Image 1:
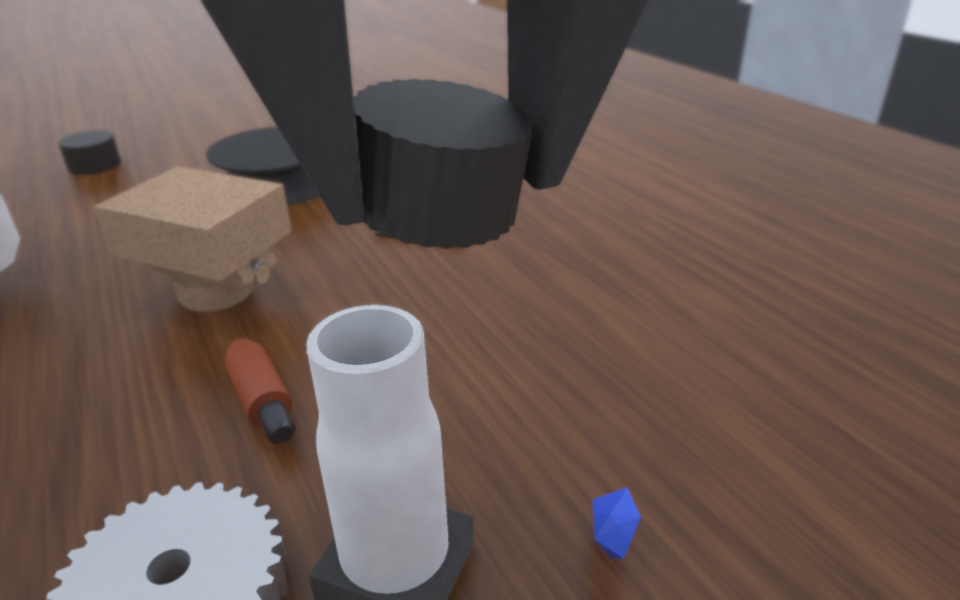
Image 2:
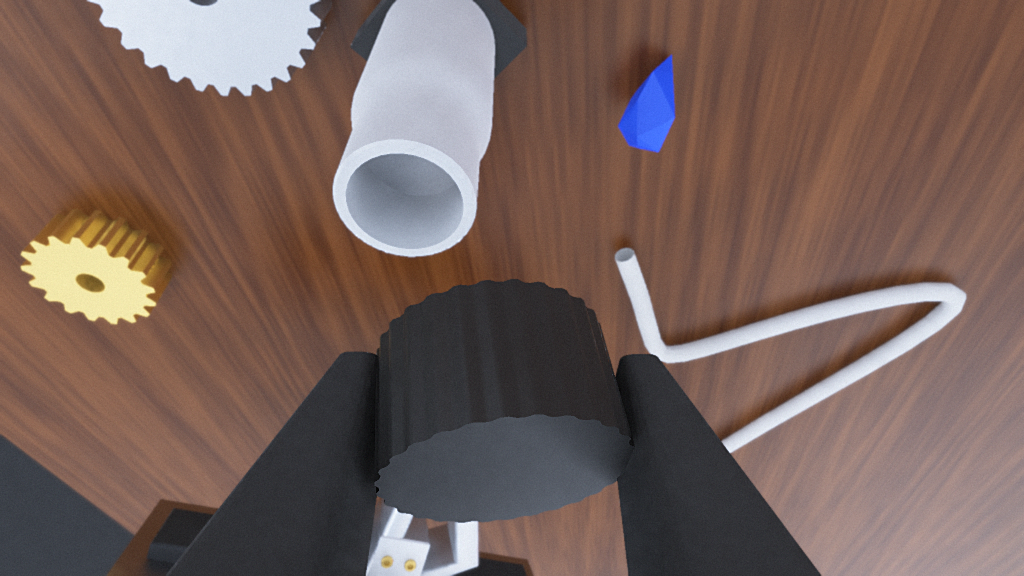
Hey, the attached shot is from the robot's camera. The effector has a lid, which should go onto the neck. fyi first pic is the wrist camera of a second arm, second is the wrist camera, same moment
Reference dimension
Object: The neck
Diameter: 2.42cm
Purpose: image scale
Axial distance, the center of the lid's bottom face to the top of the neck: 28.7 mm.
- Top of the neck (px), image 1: (365, 335)
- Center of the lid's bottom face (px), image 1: (433, 204)
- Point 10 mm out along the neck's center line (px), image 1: (359, 294)
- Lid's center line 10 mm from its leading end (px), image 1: (438, 154)
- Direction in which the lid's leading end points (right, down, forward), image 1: [-0.14, 0.81, 0.58]
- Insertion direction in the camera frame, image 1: [0.02, 0.84, 0.54]
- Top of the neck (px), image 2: (405, 204)
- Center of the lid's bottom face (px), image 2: (491, 352)
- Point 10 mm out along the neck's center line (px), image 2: (397, 242)
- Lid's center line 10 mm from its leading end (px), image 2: (499, 416)
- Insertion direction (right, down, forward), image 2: [-0.01, -0.70, 0.71]
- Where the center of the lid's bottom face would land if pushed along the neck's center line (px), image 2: (494, 225)
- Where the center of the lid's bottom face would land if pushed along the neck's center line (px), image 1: (441, 329)

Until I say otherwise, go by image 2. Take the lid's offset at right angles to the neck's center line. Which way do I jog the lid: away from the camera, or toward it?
toward

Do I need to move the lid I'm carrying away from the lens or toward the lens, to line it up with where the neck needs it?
I need to move it toward the lens.

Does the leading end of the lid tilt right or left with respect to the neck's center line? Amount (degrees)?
8° left

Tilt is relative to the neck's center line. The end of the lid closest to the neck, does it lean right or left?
It leans left.

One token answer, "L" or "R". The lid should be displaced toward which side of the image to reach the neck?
L

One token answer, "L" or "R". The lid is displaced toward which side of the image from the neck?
R

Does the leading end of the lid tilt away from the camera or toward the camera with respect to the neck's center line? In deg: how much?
5° toward

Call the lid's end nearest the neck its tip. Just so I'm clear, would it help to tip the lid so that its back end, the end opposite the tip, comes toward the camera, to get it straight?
Yes

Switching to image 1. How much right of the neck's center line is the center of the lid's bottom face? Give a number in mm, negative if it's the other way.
15.8

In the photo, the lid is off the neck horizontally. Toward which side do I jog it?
The left side
